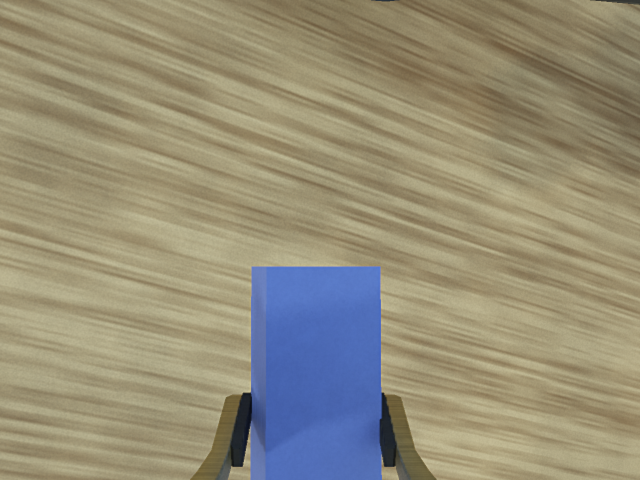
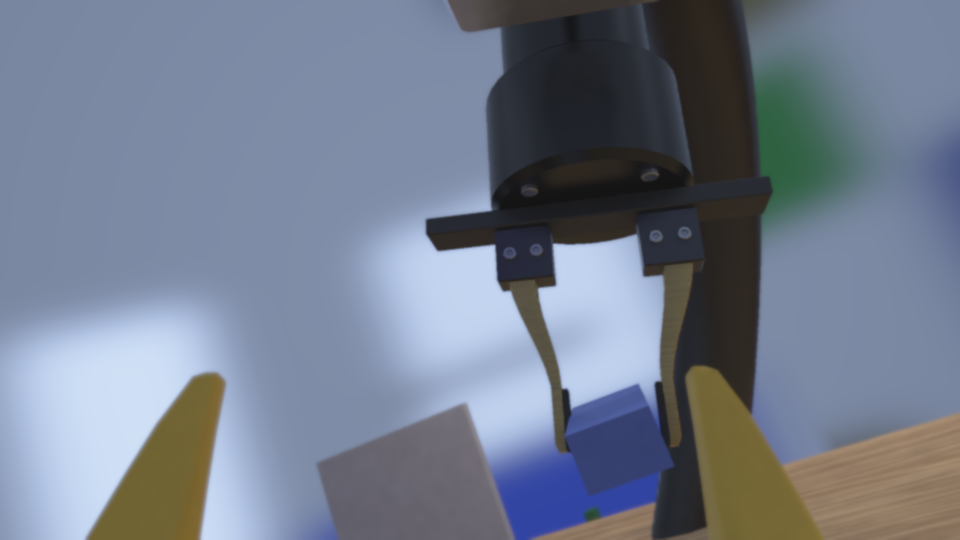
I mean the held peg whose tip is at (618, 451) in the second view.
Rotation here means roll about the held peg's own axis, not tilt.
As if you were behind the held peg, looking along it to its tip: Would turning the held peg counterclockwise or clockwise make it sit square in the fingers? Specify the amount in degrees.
16 deg counterclockwise
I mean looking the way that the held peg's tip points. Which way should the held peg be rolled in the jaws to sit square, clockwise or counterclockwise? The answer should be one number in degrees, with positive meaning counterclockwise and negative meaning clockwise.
16
